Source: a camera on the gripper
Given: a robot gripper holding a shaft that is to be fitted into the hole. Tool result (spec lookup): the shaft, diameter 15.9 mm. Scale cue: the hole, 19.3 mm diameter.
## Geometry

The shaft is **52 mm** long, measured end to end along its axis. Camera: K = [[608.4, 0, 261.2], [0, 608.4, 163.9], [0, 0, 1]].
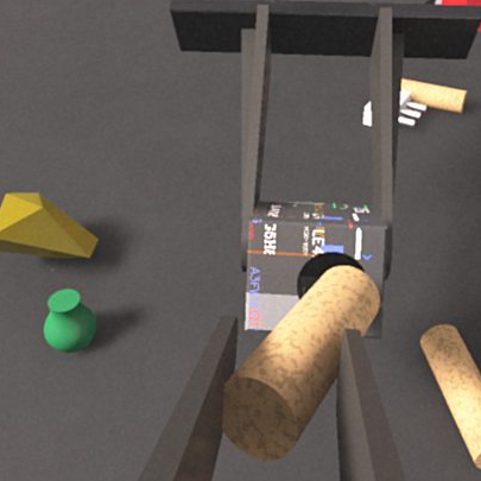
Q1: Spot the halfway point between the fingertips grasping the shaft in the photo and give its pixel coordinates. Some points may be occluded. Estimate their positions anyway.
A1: (287, 351)
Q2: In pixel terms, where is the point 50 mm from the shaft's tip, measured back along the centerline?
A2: (259, 413)
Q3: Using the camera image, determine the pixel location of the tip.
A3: (348, 296)
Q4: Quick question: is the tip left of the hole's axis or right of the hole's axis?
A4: right
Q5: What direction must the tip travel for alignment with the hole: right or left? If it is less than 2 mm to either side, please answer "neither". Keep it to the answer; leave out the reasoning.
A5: left
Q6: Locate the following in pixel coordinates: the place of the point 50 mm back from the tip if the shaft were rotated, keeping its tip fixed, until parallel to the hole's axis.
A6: (367, 388)
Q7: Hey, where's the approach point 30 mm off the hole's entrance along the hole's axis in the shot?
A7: (337, 326)
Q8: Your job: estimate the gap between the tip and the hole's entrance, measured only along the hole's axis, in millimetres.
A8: 12.2 mm
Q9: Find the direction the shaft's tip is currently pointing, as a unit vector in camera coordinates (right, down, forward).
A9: [0.44, -0.23, 0.87]
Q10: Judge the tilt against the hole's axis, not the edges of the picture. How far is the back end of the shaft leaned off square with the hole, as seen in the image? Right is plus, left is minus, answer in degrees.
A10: -23°
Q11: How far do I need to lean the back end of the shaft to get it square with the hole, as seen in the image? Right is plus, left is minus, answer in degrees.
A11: 23°
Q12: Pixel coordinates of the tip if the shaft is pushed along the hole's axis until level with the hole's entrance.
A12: (345, 282)
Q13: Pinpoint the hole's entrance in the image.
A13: (332, 286)
